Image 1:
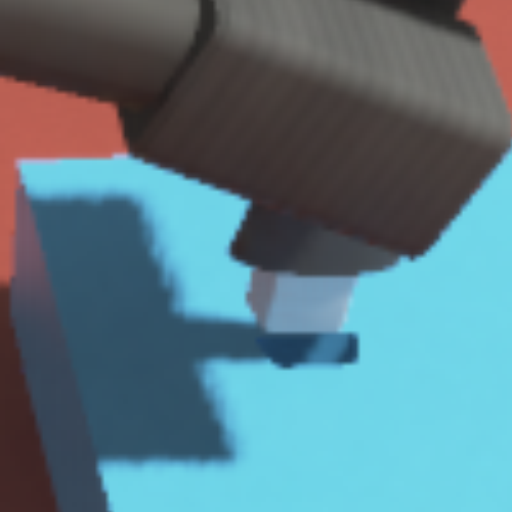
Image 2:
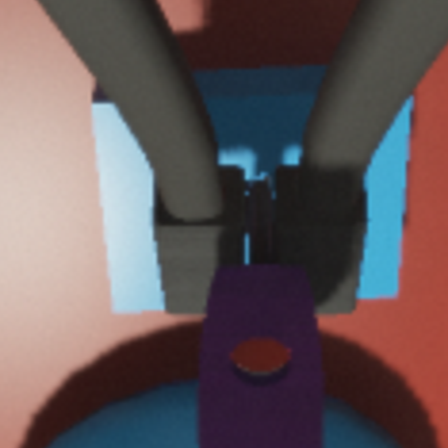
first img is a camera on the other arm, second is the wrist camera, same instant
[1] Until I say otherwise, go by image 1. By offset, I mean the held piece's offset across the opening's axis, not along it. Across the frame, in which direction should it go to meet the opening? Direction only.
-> right
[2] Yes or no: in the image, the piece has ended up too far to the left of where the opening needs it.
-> Yes
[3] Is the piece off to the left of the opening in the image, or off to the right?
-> It's off to the left.
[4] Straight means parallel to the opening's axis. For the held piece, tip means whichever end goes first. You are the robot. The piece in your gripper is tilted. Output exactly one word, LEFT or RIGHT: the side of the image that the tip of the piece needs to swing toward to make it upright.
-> RIGHT
